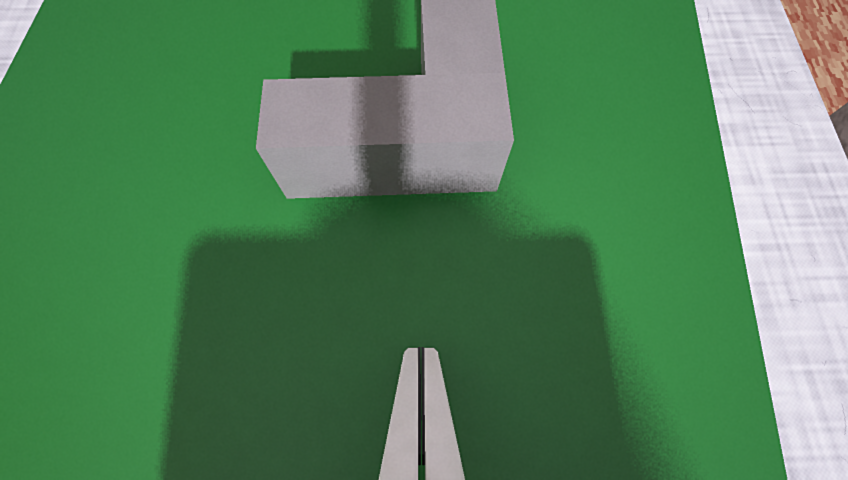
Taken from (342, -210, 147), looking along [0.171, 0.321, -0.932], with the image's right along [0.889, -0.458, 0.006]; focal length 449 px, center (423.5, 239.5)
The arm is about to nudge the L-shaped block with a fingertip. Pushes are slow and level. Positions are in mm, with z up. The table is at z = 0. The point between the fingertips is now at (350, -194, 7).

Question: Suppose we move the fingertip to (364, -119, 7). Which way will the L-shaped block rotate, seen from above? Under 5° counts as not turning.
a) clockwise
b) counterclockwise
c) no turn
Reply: a

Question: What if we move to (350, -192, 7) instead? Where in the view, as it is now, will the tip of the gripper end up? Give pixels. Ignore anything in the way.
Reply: (417, 344)

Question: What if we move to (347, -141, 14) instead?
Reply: (337, 206)
